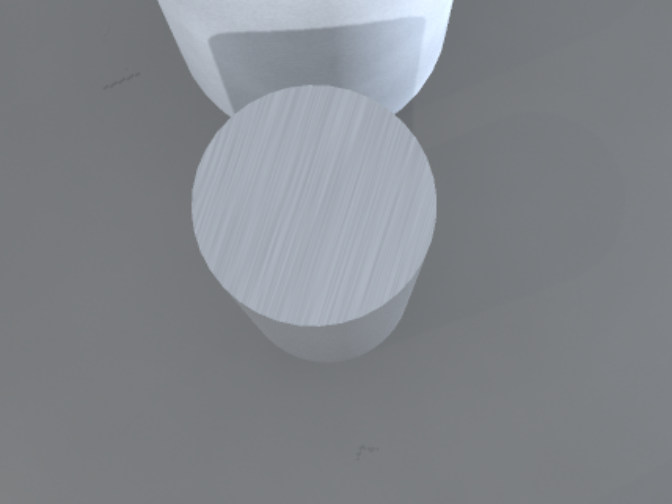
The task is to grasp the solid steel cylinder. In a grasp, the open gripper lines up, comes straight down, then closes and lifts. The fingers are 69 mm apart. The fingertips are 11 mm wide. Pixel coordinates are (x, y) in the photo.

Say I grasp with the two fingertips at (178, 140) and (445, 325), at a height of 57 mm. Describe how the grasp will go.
It's held firmly, and lifts cleanly.
